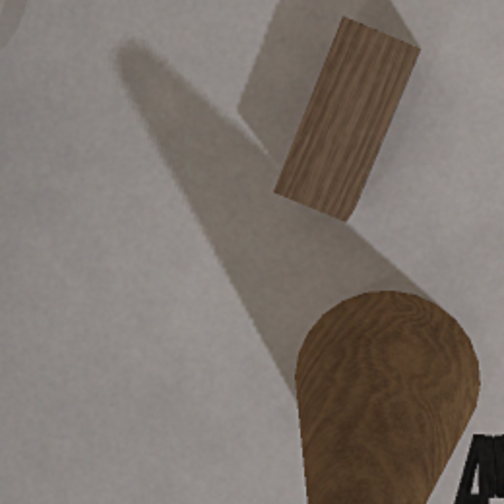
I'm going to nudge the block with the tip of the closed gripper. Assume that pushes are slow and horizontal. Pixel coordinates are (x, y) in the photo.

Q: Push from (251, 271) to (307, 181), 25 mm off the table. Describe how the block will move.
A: It slides along with almost no turn.
